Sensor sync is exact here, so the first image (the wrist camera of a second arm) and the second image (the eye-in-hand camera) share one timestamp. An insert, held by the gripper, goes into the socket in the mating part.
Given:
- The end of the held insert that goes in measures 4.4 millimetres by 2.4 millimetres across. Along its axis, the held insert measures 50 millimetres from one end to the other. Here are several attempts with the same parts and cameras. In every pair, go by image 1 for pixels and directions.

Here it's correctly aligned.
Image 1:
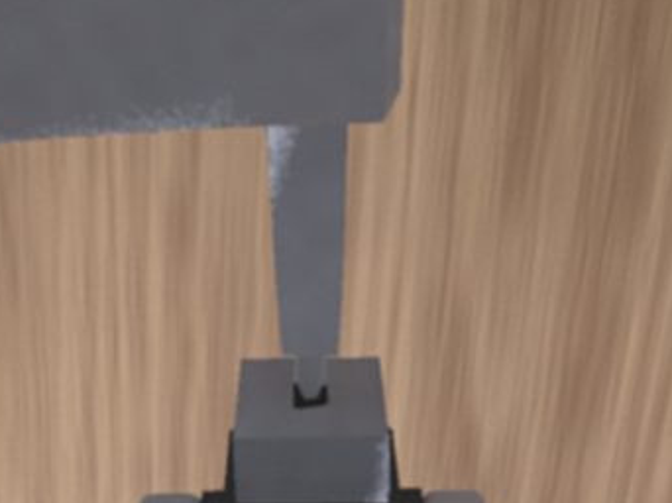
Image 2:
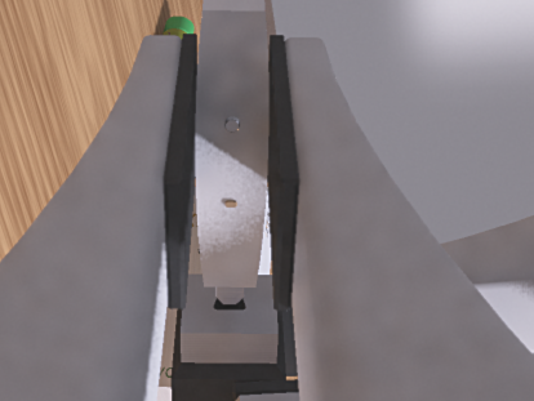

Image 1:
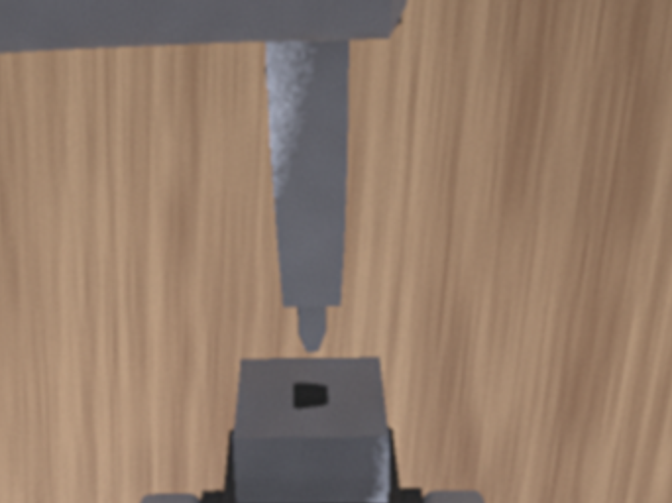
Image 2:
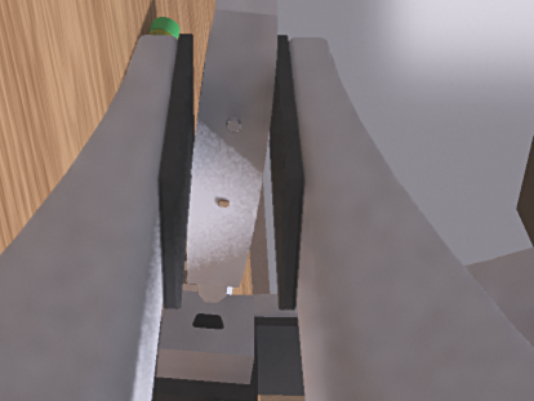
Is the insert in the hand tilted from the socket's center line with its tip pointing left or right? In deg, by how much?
0°
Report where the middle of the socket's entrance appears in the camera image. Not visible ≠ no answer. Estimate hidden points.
[310, 395]

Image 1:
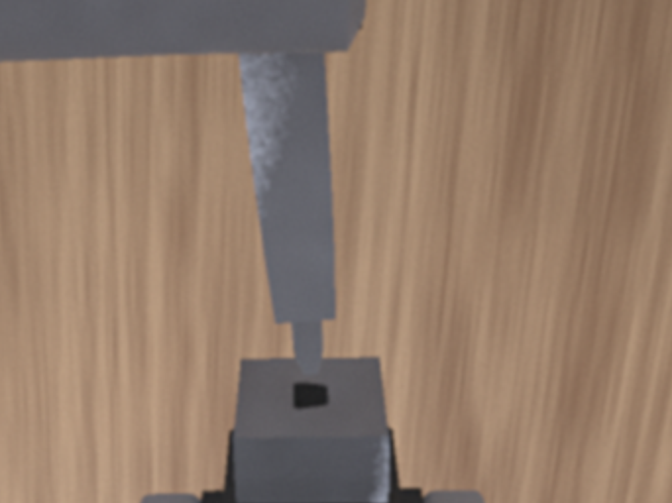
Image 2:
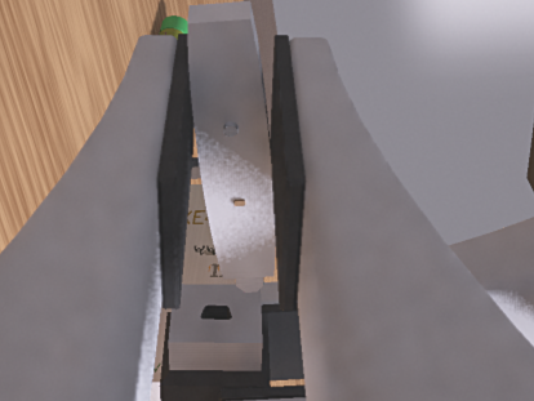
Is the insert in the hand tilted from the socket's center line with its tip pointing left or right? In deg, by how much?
right, 4°
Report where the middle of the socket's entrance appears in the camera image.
[310, 395]

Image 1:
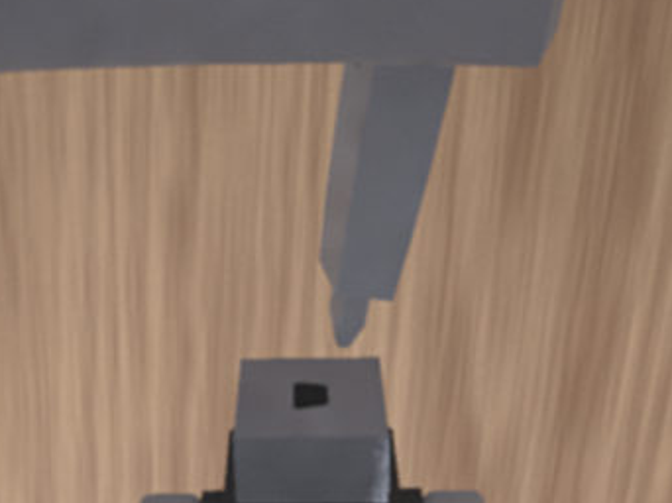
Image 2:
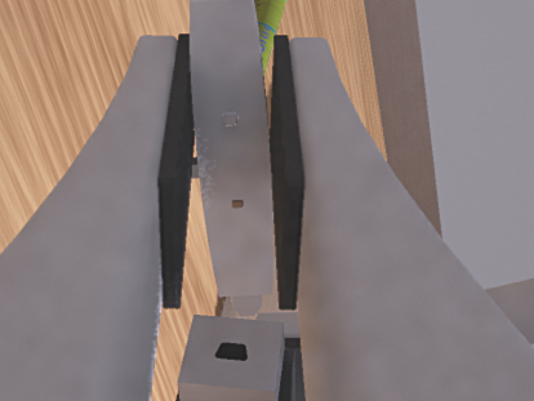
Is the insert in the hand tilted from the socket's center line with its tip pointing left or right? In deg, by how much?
left, 10°
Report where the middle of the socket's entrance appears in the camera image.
[310, 395]

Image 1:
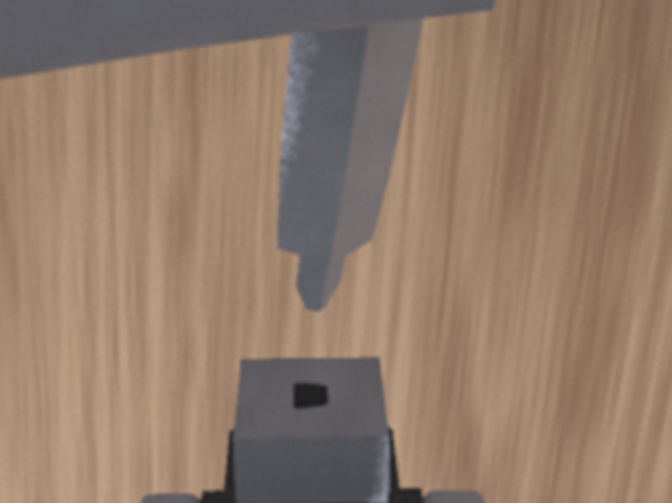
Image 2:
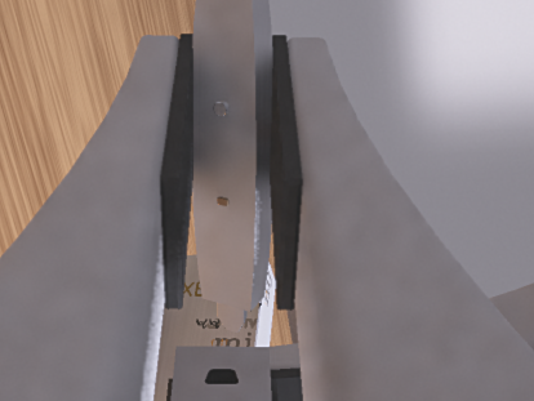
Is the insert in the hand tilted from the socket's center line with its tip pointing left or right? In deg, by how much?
left, 9°
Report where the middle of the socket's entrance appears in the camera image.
[310, 395]
